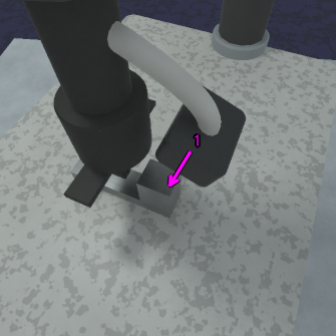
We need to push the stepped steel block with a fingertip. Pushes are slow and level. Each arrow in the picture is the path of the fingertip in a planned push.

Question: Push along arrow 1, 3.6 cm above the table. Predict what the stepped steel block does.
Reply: It slides, and turns clockwise by about 20° (seen from above).
